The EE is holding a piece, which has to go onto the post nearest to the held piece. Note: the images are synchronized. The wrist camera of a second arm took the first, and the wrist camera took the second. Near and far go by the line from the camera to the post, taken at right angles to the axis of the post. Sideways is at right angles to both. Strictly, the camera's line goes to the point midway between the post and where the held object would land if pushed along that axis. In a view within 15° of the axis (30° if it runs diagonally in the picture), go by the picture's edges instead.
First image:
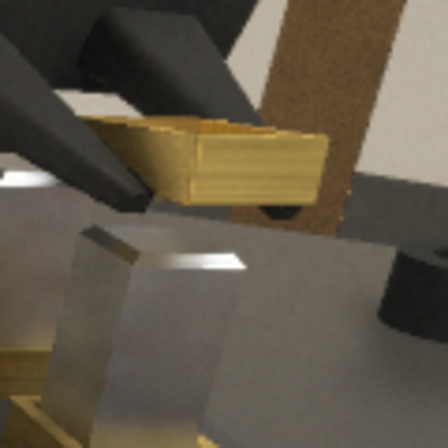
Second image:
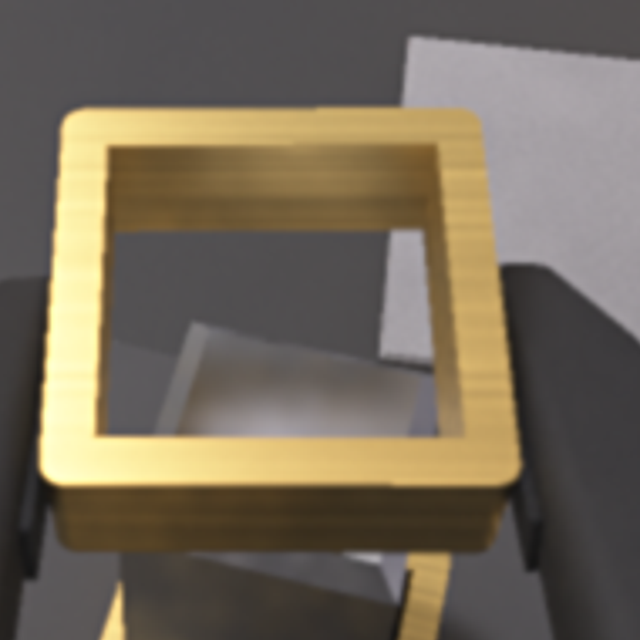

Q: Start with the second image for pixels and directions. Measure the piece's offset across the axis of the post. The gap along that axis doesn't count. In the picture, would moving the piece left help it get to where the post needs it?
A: No

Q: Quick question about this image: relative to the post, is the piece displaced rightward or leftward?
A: It's displaced leftward.

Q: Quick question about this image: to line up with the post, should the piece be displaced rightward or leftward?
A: It should be displaced rightward.

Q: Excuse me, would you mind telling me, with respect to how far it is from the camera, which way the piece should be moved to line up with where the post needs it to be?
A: Nearer the camera

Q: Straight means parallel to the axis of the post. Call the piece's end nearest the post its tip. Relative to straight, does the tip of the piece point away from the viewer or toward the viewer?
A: away

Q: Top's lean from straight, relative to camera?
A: 6° toward the camera.

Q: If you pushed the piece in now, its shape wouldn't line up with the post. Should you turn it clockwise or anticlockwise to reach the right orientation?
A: Turn it clockwise.

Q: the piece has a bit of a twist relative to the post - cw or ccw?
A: ccw

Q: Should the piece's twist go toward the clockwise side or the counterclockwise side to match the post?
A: clockwise
